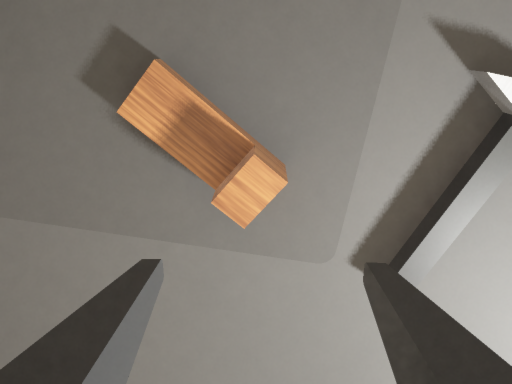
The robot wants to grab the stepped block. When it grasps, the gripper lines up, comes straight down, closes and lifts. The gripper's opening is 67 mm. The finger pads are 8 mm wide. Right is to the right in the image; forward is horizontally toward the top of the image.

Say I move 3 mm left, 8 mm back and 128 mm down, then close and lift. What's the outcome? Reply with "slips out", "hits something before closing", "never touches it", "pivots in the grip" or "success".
success

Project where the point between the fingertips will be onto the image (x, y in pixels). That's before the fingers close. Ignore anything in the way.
(259, 173)

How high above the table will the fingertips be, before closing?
19 mm

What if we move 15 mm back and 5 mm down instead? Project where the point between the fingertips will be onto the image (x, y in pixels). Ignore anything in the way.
(263, 298)
